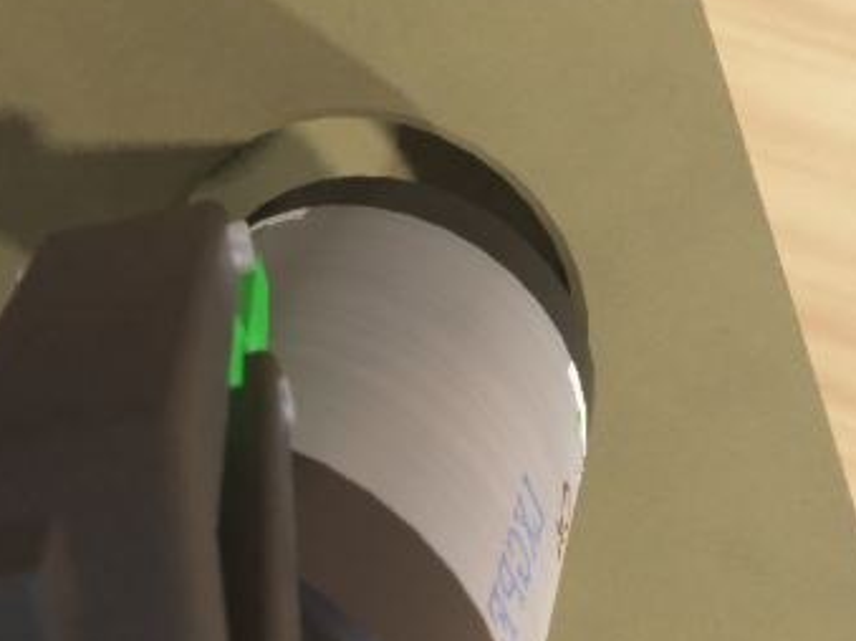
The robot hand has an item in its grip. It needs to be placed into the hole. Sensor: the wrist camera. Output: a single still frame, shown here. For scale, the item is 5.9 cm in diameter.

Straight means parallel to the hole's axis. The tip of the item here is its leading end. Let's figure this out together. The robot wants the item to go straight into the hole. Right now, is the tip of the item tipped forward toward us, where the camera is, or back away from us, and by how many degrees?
Forward toward us, 3 degrees.

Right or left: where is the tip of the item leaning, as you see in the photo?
right

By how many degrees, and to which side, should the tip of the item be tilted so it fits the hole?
3° to the left

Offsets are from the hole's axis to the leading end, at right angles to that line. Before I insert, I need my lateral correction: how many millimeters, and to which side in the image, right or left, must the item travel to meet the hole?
6.4 mm, left

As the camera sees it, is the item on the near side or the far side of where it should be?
the near side
